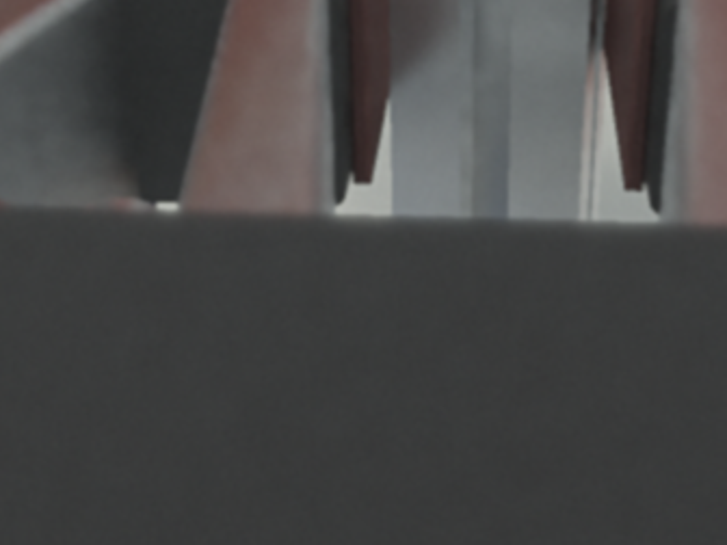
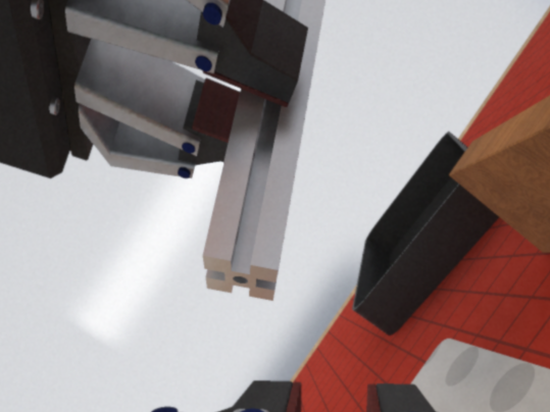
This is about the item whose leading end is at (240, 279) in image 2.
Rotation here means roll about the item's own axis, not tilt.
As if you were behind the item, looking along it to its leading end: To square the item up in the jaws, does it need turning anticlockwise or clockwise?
anticlockwise
